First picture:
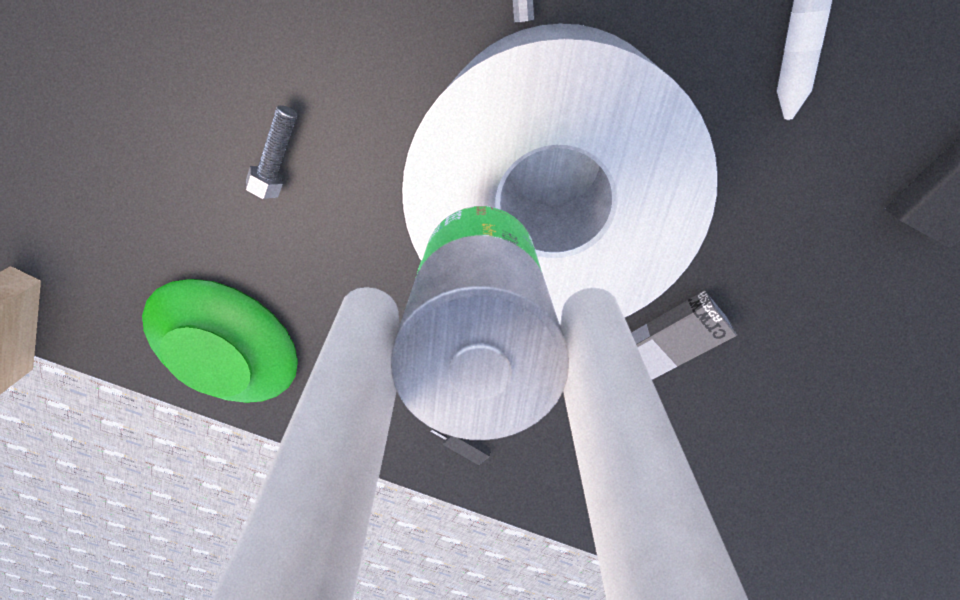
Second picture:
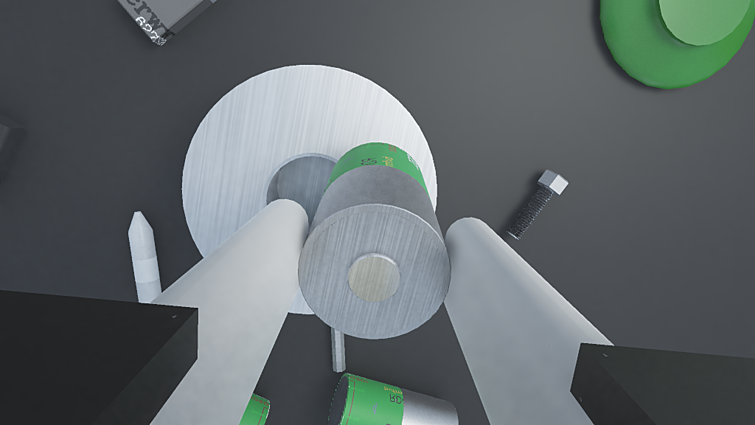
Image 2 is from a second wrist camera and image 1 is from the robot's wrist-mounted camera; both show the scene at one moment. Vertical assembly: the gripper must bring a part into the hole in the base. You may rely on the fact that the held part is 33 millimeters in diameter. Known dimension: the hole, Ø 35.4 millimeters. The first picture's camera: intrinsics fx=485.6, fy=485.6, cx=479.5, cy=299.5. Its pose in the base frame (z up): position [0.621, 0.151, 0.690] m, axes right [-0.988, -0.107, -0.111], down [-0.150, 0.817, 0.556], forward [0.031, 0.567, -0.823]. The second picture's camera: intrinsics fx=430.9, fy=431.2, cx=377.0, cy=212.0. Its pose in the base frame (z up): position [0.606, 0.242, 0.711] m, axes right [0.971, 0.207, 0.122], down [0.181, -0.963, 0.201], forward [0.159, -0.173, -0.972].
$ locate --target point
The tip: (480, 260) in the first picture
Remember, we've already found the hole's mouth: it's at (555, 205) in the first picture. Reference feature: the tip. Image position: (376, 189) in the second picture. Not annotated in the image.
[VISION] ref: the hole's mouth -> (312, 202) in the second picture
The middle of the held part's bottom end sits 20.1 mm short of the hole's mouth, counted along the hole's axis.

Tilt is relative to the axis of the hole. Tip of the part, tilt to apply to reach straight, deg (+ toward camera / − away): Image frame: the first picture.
10°
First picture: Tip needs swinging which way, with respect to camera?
Toward the camera.
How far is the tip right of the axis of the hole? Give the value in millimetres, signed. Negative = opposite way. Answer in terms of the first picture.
-21
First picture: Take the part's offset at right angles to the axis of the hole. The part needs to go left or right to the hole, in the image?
Right
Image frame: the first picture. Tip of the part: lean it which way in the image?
Right
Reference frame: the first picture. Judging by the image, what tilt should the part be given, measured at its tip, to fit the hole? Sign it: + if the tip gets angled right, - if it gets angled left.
6°
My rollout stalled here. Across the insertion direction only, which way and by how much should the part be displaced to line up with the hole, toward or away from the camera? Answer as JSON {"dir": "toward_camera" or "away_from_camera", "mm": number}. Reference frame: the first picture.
{"dir": "toward_camera", "mm": 11}
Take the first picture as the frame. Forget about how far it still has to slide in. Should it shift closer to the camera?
Yes
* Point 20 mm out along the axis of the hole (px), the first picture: (556, 233)
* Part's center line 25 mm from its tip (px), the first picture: (480, 293)
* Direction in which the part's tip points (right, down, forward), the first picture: [0.00, -0.41, 0.91]
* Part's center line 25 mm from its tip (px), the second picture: (375, 215)
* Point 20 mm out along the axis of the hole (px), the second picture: (310, 212)
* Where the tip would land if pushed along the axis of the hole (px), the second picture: (370, 181)
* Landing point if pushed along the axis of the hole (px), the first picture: (486, 230)
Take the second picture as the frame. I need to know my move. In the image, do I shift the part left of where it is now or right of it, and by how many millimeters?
Left of it, 23 mm
